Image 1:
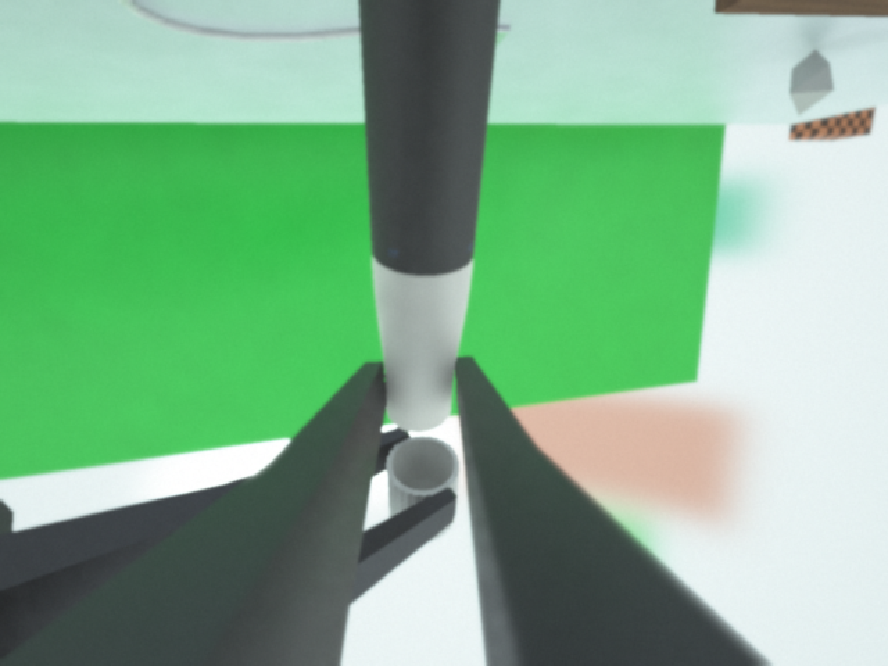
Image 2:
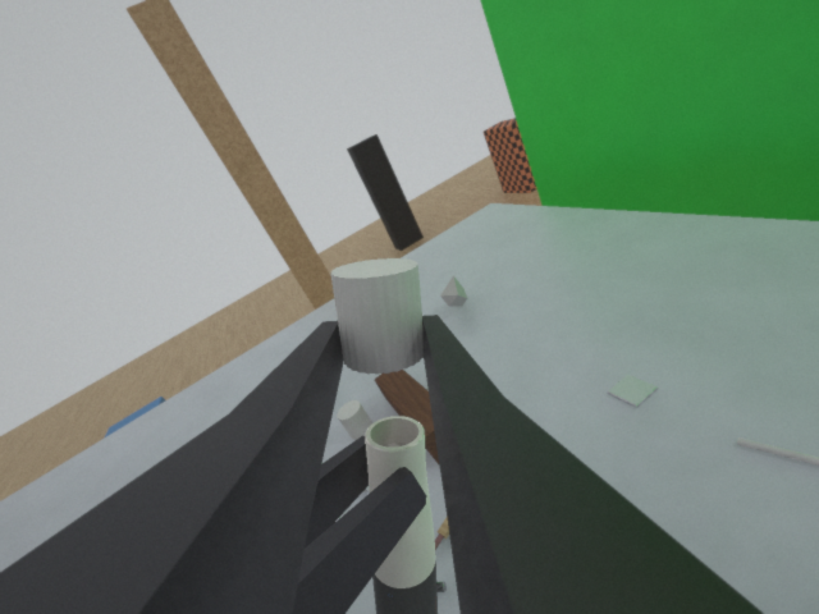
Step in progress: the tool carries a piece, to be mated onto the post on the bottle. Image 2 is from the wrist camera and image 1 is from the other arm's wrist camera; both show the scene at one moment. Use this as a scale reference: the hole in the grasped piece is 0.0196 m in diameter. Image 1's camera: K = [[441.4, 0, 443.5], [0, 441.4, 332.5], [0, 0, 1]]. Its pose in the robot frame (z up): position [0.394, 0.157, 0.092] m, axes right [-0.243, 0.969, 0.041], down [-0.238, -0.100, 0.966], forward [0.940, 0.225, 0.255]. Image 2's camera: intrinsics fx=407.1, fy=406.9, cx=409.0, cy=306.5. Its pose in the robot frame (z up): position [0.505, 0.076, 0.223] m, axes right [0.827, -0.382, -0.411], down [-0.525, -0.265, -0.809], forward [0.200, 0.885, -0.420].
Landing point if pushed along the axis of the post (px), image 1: (425, 409)
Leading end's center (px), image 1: (423, 463)
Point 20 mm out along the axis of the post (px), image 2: (390, 371)
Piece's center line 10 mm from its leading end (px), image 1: (423, 482)
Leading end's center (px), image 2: (384, 355)
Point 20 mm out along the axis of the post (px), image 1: (417, 453)

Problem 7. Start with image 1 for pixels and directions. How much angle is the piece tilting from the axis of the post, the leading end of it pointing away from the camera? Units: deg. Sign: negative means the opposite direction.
2
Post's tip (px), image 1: (418, 408)

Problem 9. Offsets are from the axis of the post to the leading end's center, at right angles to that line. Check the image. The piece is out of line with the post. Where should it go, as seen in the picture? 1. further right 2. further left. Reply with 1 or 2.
2
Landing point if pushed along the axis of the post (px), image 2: (390, 429)
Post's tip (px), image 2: (394, 431)
